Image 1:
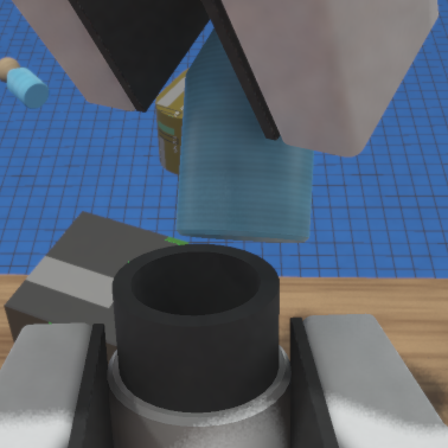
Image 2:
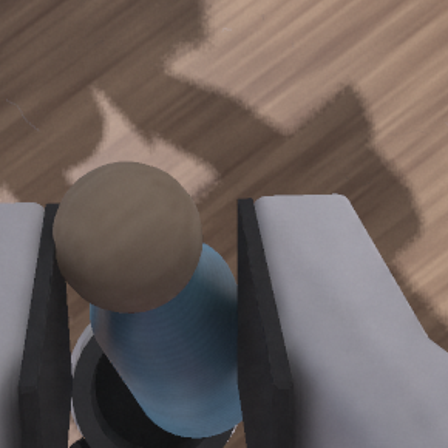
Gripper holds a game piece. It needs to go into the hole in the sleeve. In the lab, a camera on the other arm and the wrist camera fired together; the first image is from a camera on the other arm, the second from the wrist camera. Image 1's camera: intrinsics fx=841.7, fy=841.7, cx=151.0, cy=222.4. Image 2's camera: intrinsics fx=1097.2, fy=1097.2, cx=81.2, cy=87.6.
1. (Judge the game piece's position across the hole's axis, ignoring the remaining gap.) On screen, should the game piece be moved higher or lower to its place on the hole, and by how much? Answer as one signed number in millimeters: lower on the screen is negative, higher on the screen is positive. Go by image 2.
-3 mm

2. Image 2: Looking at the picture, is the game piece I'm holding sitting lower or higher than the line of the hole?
higher

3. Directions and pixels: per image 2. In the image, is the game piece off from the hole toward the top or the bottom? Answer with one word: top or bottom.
top

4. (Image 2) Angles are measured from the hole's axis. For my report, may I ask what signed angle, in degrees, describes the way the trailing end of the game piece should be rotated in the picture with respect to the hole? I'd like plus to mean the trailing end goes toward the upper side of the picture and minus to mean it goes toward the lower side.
-25°

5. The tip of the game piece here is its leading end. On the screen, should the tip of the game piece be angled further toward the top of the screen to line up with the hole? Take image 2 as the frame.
Yes

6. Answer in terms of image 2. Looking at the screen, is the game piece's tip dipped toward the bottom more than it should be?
Yes

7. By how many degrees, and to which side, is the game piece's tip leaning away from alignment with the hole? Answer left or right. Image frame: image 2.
13 degrees, right

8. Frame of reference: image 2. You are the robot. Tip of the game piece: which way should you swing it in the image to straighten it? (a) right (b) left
b

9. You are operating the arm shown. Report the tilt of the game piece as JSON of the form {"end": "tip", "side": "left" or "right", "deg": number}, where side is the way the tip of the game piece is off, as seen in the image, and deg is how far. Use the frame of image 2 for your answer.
{"end": "tip", "side": "right", "deg": 13}

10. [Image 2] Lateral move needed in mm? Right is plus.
-5 mm

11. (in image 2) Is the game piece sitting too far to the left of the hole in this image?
No
